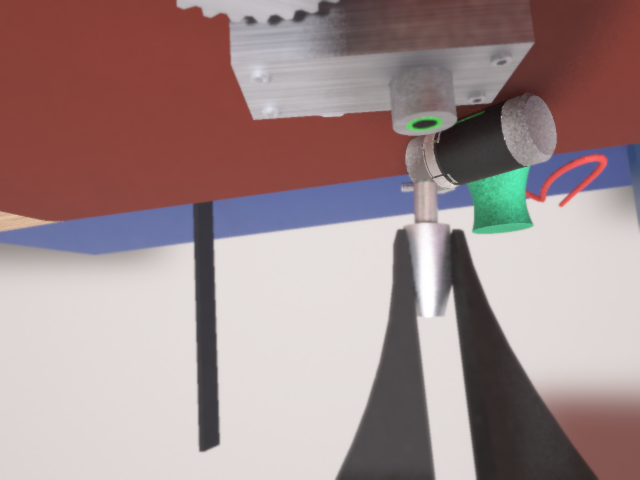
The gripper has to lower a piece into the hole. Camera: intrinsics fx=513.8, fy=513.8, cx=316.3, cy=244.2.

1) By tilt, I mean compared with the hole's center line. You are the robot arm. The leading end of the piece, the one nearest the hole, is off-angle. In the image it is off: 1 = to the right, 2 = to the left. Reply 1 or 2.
1
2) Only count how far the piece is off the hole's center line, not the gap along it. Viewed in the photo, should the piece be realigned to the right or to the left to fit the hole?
Right
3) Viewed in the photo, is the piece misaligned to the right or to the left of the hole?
Left
